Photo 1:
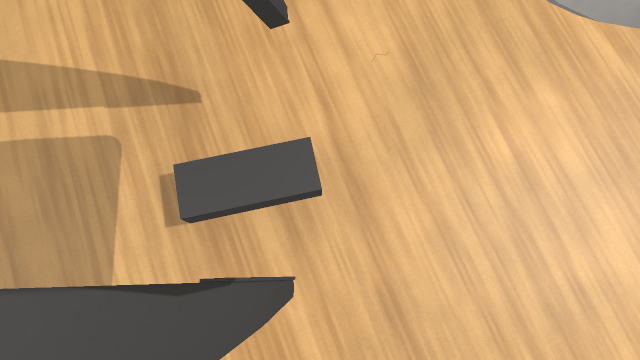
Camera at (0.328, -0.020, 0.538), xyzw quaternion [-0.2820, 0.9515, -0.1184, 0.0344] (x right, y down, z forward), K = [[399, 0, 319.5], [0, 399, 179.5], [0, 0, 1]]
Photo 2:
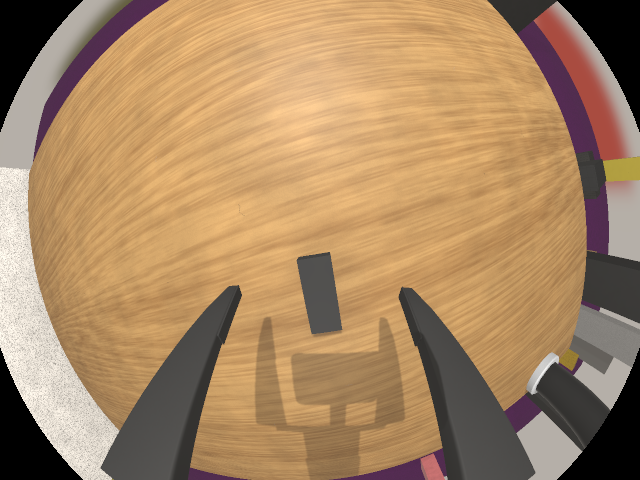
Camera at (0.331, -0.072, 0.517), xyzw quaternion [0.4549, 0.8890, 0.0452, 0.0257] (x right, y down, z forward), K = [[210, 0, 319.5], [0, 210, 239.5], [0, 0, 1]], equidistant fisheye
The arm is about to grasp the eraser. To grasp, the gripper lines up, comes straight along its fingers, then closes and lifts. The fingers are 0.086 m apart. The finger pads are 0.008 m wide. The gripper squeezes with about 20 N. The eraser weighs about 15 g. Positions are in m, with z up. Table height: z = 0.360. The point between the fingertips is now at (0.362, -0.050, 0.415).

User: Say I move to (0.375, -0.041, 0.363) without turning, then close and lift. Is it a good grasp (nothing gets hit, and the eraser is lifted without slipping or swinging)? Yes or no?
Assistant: Yes

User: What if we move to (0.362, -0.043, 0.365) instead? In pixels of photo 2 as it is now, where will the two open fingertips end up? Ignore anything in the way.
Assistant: (270, 273) and (383, 274)

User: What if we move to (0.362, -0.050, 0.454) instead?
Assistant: (205, 323) and (434, 325)

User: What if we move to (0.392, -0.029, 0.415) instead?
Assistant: (248, 346) and (391, 347)

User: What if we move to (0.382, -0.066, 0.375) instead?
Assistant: (230, 279) and (346, 283)

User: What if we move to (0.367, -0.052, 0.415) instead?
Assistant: (234, 294) and (392, 296)

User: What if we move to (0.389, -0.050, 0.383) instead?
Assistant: (239, 302) and (360, 306)

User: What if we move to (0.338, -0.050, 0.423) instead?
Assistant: (258, 257) and (434, 257)

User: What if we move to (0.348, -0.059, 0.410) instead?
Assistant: (242, 258) and (400, 260)
